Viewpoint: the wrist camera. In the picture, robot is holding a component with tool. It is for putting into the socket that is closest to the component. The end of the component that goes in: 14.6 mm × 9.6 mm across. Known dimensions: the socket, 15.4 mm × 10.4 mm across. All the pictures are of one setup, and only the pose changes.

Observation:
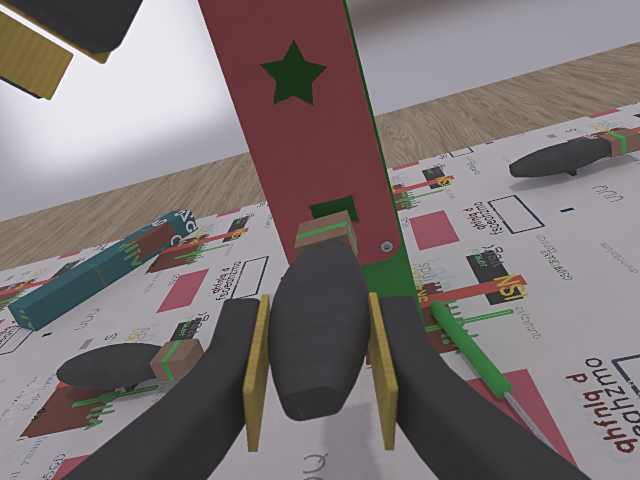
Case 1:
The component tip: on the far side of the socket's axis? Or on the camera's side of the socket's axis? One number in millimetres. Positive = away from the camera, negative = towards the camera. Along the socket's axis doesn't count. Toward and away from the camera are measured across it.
-6
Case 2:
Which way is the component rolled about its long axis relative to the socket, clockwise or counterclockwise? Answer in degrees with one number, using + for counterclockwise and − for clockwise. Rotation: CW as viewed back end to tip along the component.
+2
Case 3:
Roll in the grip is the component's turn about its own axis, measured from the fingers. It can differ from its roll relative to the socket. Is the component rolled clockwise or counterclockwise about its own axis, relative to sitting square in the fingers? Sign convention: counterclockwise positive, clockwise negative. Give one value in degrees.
+18

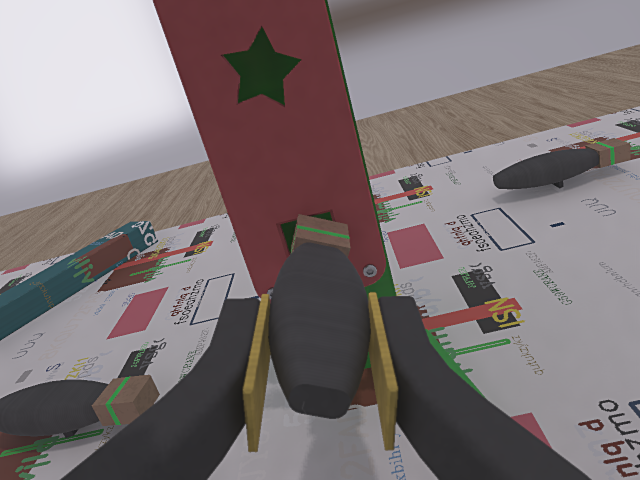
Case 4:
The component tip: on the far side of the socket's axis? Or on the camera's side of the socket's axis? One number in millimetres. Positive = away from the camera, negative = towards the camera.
-1
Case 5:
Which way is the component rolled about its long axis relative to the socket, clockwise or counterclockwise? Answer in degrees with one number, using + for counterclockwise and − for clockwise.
-28
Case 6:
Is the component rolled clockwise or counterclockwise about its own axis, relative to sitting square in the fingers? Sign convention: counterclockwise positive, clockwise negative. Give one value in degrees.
-14

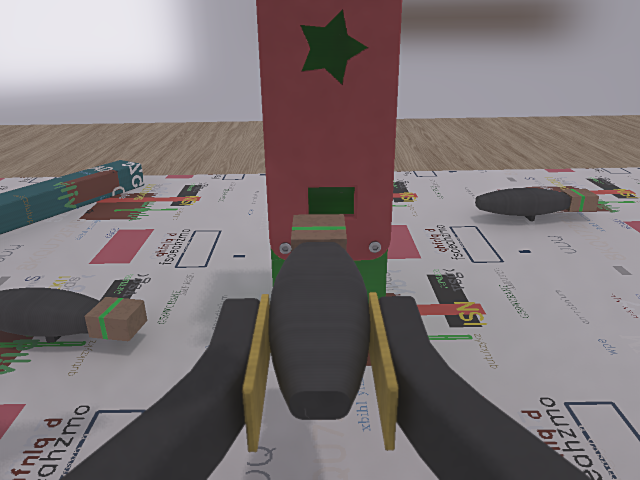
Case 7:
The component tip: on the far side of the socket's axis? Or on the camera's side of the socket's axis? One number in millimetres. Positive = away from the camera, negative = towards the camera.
0
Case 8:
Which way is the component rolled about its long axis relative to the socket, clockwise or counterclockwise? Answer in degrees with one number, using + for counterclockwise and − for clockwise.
0
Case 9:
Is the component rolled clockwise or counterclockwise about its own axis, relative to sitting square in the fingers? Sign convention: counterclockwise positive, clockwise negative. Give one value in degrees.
0

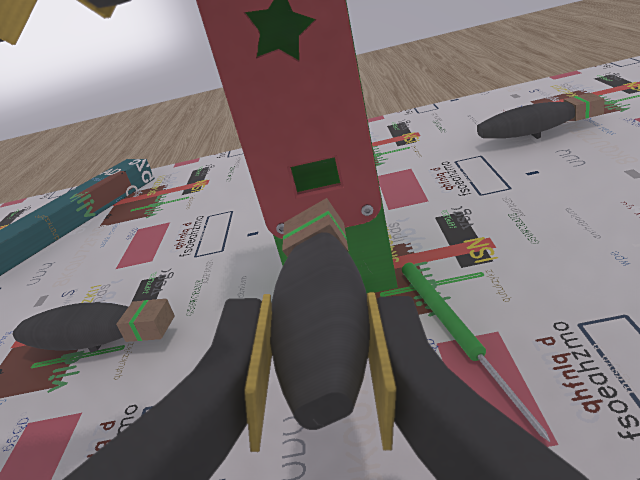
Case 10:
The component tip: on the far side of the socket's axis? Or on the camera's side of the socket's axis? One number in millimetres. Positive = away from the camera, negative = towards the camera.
+2
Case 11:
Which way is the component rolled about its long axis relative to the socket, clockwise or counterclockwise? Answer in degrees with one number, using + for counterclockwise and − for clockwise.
+19
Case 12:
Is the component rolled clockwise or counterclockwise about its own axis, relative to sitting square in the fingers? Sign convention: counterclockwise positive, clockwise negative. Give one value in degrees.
+31
